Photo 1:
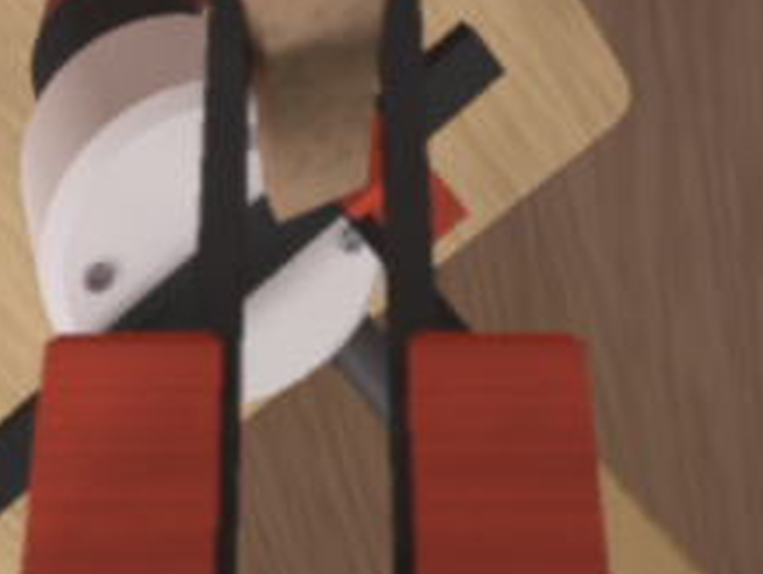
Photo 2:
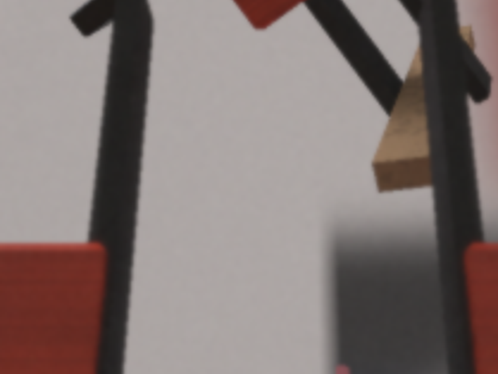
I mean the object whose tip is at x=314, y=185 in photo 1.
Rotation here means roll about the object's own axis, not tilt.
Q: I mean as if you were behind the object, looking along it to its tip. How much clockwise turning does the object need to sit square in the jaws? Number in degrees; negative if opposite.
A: 24
